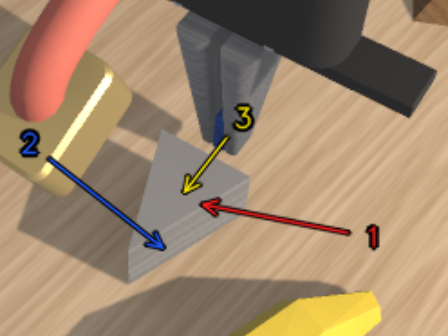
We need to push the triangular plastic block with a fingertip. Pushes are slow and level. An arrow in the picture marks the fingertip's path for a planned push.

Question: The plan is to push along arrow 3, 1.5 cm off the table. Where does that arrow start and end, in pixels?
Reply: From (226, 137) to (184, 191)

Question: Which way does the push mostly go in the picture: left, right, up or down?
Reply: down

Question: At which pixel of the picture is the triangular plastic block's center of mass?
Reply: (179, 201)

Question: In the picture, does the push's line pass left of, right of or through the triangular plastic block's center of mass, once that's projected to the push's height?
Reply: Through it

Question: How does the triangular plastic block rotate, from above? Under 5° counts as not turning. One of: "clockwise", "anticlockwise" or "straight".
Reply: straight
